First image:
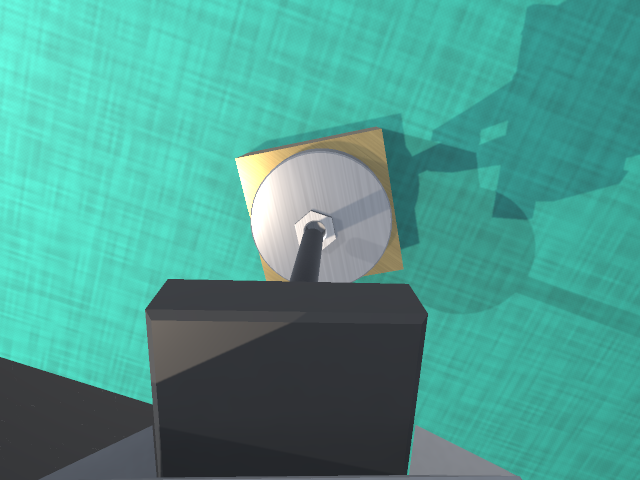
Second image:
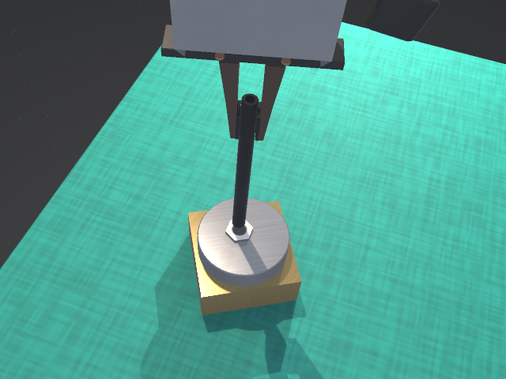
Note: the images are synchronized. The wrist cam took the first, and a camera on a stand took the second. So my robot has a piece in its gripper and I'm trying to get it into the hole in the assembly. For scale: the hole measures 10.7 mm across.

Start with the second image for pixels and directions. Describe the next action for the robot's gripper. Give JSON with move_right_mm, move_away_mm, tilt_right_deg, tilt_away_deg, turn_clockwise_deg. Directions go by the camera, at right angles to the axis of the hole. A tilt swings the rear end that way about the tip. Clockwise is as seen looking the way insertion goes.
{"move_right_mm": 1.0, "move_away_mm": -0.8, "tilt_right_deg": -1, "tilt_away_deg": 0, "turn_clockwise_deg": 0}
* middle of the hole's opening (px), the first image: [315, 231]
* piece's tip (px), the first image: [312, 238]
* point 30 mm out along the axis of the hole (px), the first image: [311, 250]
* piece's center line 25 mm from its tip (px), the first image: [309, 254]
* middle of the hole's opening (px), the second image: [239, 229]
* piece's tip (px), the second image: [238, 222]
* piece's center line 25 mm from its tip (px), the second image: [240, 203]
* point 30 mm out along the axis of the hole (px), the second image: [241, 207]
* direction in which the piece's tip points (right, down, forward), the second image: [-0.07, 0.60, 0.80]
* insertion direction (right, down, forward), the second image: [-0.06, 0.60, 0.80]
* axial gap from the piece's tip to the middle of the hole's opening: 8.8 mm
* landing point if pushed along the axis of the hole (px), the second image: [238, 228]
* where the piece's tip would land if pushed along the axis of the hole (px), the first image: [313, 233]
